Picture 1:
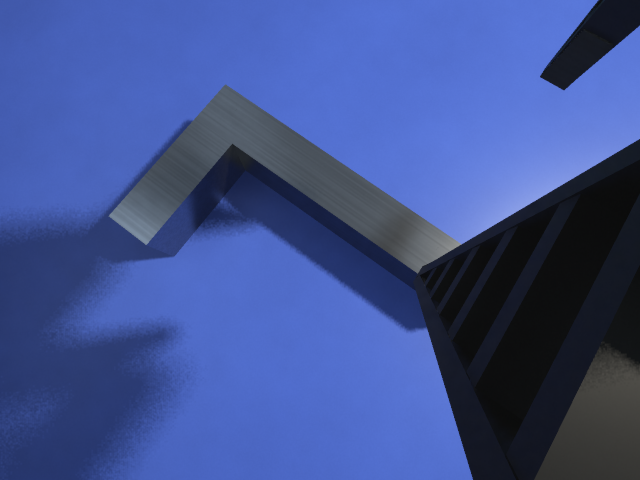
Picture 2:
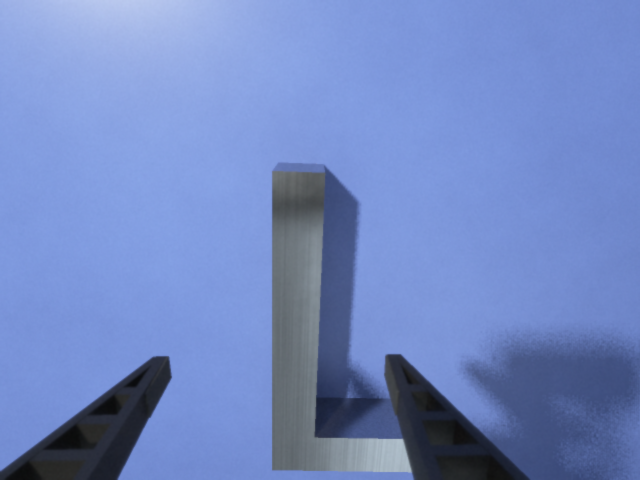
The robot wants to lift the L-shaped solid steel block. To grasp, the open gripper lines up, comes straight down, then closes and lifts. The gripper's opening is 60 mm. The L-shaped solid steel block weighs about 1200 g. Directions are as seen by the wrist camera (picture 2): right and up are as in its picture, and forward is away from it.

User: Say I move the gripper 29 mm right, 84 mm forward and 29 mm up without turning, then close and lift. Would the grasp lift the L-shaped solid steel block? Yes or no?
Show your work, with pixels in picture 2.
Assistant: Open fingertips: (293, 254) and (415, 253)
Their height above the table: 15 mm
Way in: a finger hits the L-shaped solid steel block at (291, 258).
Answer: No
